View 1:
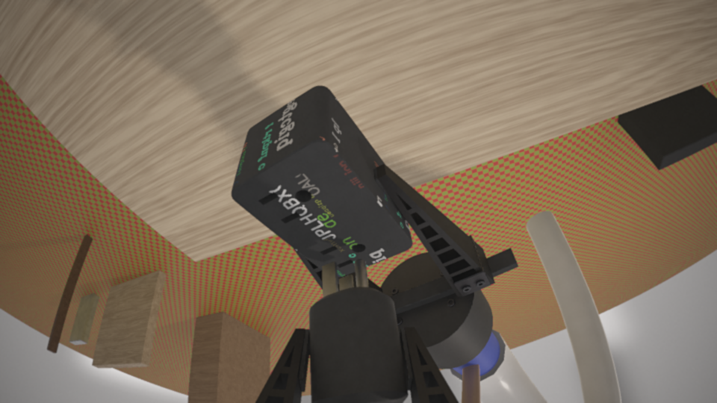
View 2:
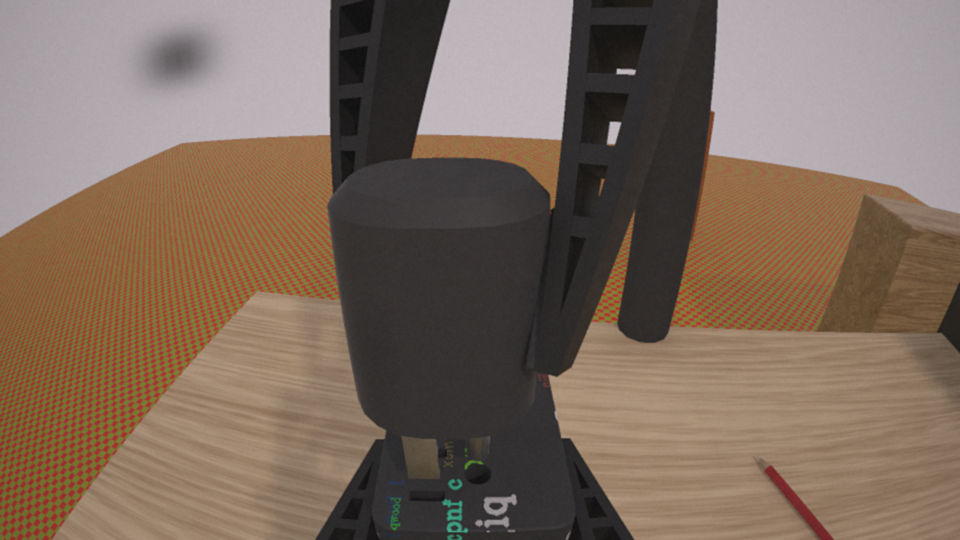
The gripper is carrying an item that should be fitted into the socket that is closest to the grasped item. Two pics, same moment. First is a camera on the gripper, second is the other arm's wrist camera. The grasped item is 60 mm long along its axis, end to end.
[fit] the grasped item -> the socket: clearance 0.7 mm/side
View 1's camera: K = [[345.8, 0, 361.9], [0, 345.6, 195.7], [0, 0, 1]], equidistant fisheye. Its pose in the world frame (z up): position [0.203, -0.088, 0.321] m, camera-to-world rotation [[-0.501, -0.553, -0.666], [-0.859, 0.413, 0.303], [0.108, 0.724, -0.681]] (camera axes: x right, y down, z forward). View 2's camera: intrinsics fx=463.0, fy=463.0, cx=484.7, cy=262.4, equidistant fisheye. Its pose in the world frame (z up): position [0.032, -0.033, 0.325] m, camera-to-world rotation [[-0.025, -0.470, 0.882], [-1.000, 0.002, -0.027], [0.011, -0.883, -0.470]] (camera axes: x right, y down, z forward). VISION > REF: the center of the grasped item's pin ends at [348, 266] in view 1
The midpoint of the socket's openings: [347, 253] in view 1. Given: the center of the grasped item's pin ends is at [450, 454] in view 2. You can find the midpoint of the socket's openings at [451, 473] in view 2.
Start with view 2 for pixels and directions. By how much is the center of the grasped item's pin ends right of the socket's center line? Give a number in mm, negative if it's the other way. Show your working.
Tip at [450, 454], socket at [451, 473]
Gap along the axis ≈ 6.9 mm
Pushed straight in, it lands at [451, 473]
Its miss has a component of 0.3 px left
Scale that way ≈ 4.47 px/mm
Offset = 0.3 / 4.47 = 0.1 mm
Final answer: -0.1
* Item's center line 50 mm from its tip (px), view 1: [358, 383]
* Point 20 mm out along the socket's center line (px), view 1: [350, 293]
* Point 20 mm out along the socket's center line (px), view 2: [448, 411]
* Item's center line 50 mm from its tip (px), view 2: [440, 236]
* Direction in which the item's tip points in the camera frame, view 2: [-0.01, 0.90, 0.44]
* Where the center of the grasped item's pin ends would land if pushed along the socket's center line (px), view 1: [346, 253]
